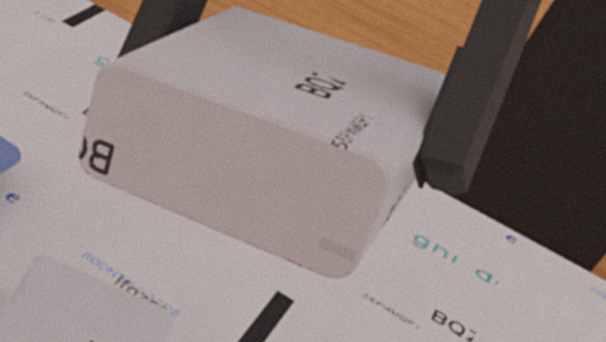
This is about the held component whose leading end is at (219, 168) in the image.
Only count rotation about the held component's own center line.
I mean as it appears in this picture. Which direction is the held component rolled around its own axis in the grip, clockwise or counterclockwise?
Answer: clockwise
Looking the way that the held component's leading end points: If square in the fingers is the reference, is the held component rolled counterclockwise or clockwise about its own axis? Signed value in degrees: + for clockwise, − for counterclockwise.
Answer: -7.7
